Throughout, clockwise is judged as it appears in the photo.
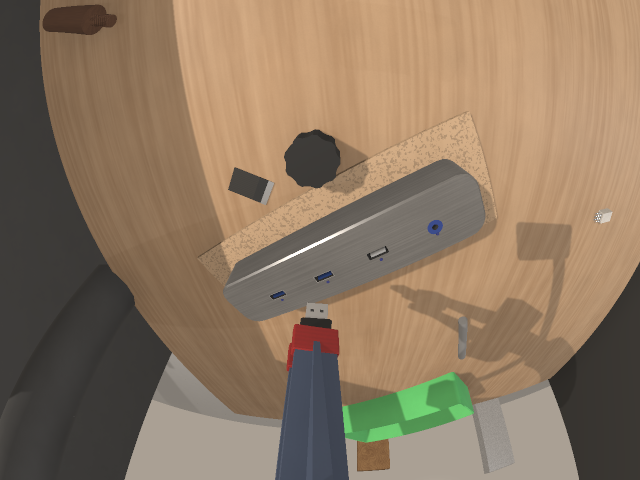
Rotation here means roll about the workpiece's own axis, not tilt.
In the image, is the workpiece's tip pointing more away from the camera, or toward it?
Away
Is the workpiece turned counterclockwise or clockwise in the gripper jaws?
Counterclockwise
